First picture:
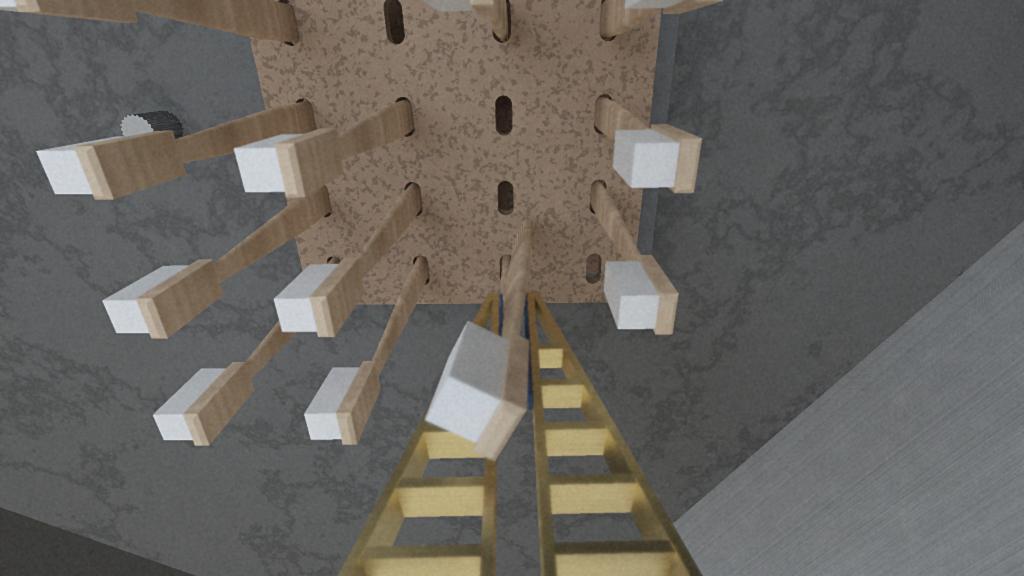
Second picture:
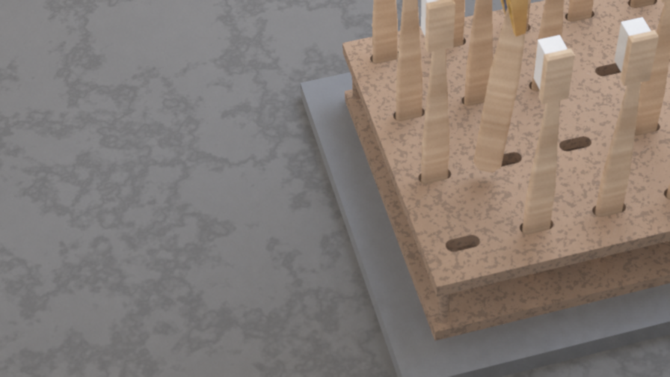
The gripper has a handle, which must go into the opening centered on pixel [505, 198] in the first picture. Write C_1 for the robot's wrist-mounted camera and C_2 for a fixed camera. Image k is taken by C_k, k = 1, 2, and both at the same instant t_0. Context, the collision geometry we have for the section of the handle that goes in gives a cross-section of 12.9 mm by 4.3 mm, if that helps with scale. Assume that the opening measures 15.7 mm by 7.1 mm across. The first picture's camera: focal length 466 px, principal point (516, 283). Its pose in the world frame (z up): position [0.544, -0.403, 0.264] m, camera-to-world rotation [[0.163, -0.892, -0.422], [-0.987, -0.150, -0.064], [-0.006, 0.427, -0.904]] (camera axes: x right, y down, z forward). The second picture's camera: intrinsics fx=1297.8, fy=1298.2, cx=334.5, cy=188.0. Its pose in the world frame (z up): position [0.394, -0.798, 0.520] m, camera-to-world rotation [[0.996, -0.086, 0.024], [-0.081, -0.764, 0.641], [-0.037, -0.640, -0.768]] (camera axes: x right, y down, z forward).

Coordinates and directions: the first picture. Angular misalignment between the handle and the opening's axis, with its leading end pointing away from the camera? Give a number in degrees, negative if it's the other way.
5.8

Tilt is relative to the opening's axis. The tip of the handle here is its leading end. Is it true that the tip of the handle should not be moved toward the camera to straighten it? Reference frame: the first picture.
No

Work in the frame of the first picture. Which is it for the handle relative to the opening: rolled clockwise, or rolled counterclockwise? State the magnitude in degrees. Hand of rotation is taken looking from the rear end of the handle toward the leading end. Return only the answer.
Clockwise, 27.8 degrees

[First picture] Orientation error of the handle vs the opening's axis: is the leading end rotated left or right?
Right

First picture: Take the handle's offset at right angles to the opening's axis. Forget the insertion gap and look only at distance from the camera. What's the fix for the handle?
Move it toward the camera.

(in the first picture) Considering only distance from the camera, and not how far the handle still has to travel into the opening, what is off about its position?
It is too far from the camera

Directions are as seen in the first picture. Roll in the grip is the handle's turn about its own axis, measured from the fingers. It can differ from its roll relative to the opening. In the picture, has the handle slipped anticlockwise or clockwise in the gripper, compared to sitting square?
clockwise

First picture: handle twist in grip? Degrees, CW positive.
+28.0°

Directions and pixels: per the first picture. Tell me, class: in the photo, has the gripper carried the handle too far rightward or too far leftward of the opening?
It has carried it too far rightward.

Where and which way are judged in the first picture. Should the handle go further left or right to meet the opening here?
left
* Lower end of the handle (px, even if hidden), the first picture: (524, 229)
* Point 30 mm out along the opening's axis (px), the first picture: (503, 218)
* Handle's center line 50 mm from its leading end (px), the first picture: (520, 262)
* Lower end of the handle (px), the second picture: (486, 169)
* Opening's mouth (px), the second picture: (505, 159)
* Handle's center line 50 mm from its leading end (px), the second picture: (502, 88)
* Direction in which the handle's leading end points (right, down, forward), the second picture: [-0.05, 0.69, 0.73]
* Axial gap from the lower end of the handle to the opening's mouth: 0.62 cm
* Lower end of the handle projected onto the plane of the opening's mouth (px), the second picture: (485, 178)
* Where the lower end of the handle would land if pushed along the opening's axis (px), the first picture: (523, 225)

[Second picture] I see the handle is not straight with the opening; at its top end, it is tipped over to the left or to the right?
It is tipped to the right.

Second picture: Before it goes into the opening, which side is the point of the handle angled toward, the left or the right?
It's angled toward the left.
